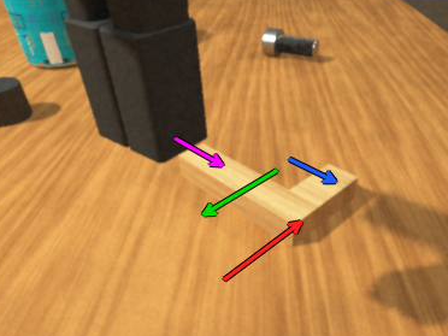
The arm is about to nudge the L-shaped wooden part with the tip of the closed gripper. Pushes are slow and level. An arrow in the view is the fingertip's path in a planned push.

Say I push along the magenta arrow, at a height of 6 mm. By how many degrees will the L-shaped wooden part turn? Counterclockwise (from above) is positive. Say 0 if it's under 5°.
0
